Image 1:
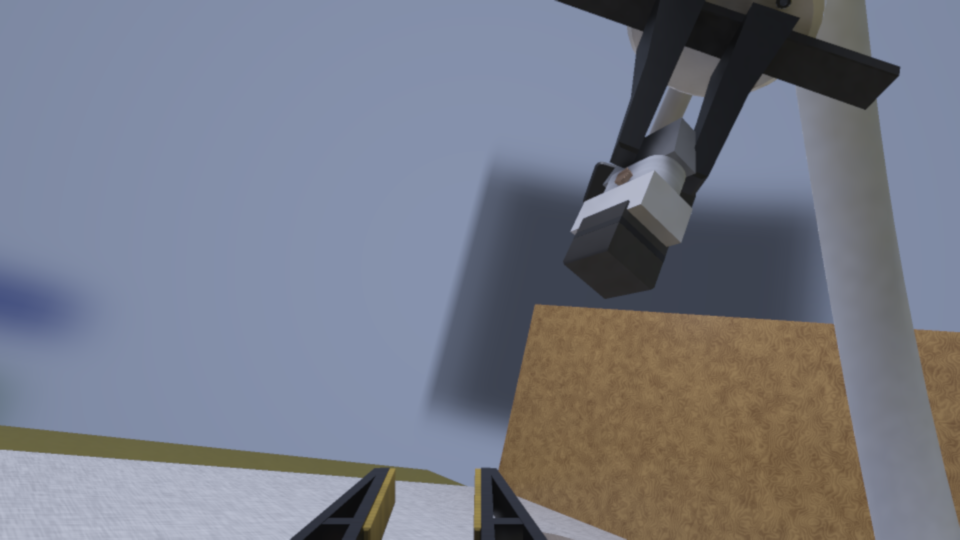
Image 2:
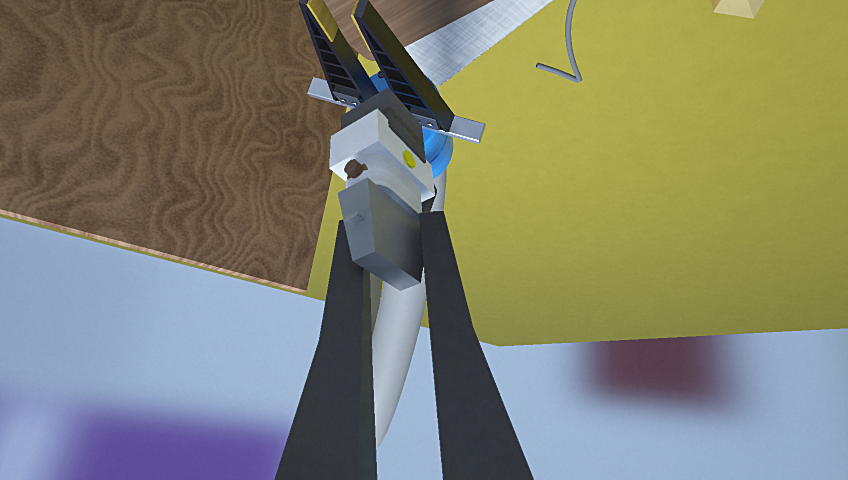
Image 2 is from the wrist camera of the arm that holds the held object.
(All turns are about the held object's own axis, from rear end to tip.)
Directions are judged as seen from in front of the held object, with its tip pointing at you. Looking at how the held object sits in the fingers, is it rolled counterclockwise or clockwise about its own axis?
clockwise
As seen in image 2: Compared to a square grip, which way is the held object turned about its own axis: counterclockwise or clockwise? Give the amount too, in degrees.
counterclockwise, 30°
